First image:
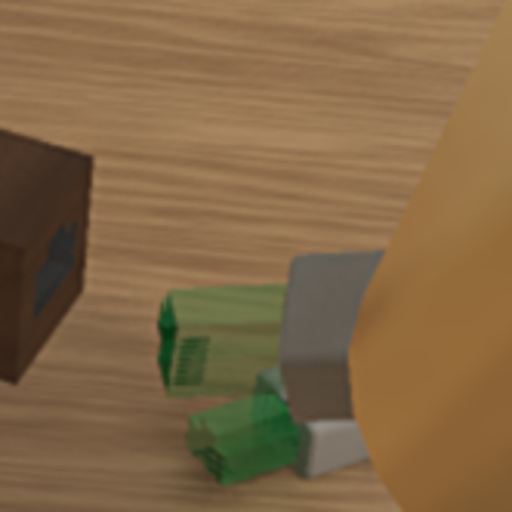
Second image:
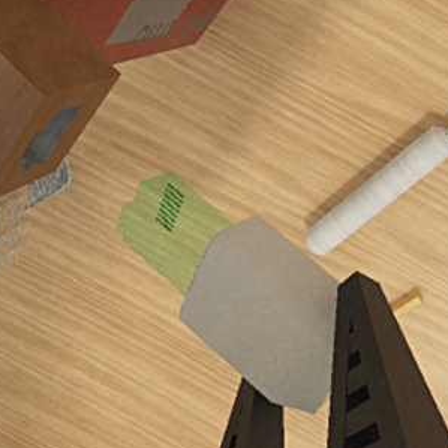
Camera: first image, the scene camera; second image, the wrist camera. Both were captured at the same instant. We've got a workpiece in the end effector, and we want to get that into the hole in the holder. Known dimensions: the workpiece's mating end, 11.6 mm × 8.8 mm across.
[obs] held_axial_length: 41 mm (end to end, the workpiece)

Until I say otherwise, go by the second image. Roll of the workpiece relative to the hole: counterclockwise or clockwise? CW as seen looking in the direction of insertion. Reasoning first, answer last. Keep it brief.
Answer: Across its tip, its midline runs from [135, 233] to [154, 175]
Matched to the hole, that would run from [130, 235] to [159, 173]
So it's rolled about 12° counterclockwise
Answer: Counterclockwise

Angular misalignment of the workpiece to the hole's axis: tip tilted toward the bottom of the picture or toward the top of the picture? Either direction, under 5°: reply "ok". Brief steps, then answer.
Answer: Tip at [144, 205]
30 mm back along its center line: [290, 330]
If it were straight, that would be at [284, 339]
The difference has a component of 9.2 px toward the top of the picture
At about 6.47 px/mm, that's 9.2 / 6.47 = 1.4 mm
Its tail end leans asin(1.4 / 30) = 3° that way, so its tip points toward the bottom of the picture
Answer: ok

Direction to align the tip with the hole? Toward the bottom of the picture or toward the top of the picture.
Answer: Down

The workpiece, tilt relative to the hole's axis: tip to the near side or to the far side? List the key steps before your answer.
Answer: If it were straight, the workpiece would be seen about 83° from end-on
It's seen about 64° from end-on
Its tail end leans 83 - 64 = 19° to the near side, so its tip points to the far side
Answer: Far side

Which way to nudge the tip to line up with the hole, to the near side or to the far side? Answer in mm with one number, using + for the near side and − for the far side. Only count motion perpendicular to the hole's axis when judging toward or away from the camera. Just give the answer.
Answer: +4.7

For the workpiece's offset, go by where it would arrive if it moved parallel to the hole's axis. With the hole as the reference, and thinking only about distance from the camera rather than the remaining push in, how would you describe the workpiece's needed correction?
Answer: Closer to the camera
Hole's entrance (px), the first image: [55, 270]
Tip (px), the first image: [167, 343]
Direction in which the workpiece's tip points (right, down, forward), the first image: [-0.98, 0.03, 0.21]
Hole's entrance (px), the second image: [50, 139]
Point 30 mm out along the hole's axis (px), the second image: [205, 286]
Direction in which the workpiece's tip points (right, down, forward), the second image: [-0.75, -0.65, 0.14]
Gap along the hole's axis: 15.0 mm
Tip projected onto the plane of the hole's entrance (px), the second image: [69, 133]
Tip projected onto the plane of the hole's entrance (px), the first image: [51, 307]
